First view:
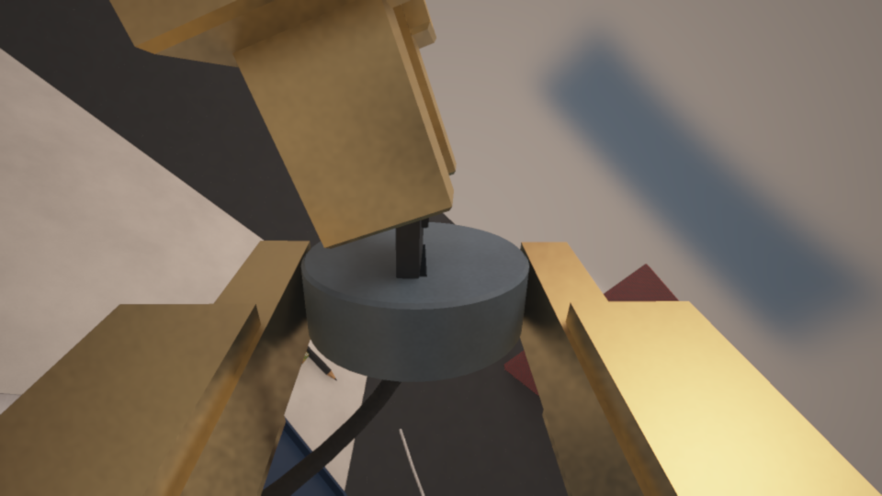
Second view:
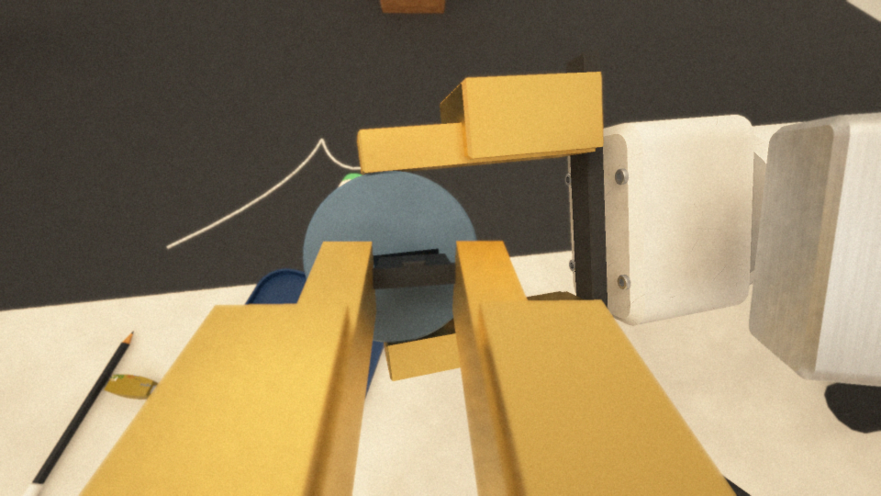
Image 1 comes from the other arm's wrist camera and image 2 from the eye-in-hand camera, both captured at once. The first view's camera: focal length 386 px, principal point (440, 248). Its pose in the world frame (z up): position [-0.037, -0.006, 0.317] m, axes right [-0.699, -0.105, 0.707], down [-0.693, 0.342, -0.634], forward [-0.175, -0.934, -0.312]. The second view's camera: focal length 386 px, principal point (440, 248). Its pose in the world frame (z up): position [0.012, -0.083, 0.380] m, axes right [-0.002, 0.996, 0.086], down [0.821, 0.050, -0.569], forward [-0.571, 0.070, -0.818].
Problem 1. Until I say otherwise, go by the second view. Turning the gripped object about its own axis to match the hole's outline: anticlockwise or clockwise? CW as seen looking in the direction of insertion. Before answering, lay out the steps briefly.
Across its leading end, its midline runs from (380, 264) to (445, 260)
Matched to the hole, that would run from (380, 266) to (444, 259)
So it's rolled about 3° clockwise
Final answer: Anticlockwise

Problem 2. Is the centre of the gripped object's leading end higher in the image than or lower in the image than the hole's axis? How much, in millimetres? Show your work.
Leading end at (412, 262), hole at (406, 260)
Gap along the axis ≈ 0.5 mm
Pushed straight in, it lands at (412, 262)
Its miss has a component of 2.4 px toward the bottom of the picture
Scale that way ≈ 3.35 px/mm
Offset = 2.4 / 3.35 = 0.7 mm
Final answer: Lower, 0.7 mm

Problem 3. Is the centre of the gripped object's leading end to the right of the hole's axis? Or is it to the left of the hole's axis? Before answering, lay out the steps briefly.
Leading end at (412, 262), hole at (406, 260)
Gap along the axis ≈ 0.5 mm
Pushed straight in, it lands at (412, 262)
Its miss has a component of 6.1 px to the right
Scale that way ≈ 3.42 px/mm
Offset = 6.1 / 3.42 = 1.8 mm
Final answer: Right

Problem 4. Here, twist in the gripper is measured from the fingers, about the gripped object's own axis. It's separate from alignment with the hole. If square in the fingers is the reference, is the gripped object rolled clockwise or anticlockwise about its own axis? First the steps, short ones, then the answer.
Across its leading end, its midline runs from (380, 264) to (445, 260)
Square in the fingers, that would run from (379, 263) to (445, 262)
So it's rolled about 3° anticlockwise
Final answer: Anticlockwise
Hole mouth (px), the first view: (415, 258)
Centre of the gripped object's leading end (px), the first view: (411, 259)
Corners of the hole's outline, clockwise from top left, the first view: (405, 244), (425, 244), (427, 276), (402, 276)
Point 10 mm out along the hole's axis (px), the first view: (415, 215)
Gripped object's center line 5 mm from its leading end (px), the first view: (411, 238)
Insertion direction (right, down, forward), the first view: [-0.02, 0.94, 0.35]
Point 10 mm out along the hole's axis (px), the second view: (405, 267)
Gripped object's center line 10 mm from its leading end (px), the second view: (413, 269)
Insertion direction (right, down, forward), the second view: [-0.06, -0.16, 0.99]
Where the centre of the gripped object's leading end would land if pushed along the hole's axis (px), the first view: (411, 261)

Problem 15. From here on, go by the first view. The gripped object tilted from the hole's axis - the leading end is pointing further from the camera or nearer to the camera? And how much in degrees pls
Further, 2°

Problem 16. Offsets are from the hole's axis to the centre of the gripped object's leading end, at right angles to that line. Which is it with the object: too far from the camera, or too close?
Too close to the camera, 1.7 mm.

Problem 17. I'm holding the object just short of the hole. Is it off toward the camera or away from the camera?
It's off toward the camera.
